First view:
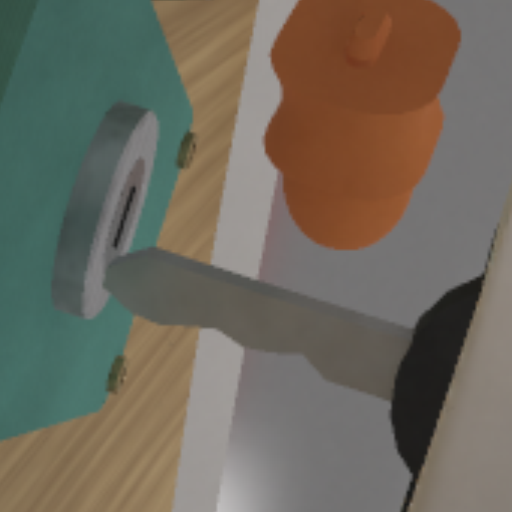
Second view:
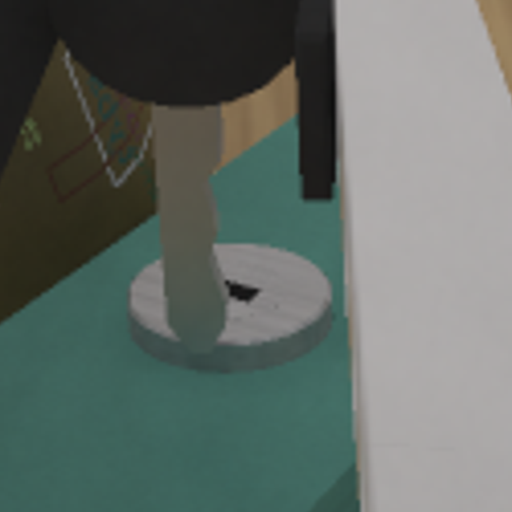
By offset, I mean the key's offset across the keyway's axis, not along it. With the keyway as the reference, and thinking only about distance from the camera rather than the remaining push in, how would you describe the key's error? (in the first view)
Closer to the camera than the target

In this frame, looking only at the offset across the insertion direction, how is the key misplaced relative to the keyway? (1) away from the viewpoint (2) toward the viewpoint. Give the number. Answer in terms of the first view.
2

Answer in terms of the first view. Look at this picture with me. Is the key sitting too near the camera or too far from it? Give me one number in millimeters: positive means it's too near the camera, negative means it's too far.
+14.3 mm

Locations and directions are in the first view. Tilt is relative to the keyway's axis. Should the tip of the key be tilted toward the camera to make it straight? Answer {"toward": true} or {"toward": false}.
{"toward": true}

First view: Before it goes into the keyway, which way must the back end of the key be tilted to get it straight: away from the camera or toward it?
The back end must be tilted 2° away from the camera.

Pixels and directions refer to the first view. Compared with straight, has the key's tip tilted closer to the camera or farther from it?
Farther from the camera.

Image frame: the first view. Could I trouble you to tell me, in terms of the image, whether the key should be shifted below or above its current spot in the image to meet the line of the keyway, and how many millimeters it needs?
Above, 5.2 mm
